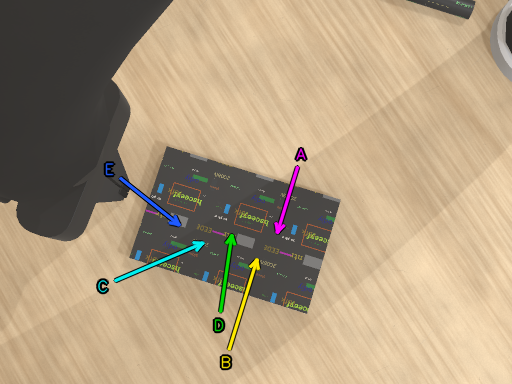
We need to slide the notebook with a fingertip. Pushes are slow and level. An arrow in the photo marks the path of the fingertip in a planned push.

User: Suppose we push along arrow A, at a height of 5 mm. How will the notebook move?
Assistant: It slides, and turns clockwise by about 20° (seen from above).

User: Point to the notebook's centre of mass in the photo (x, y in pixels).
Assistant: [235, 229]
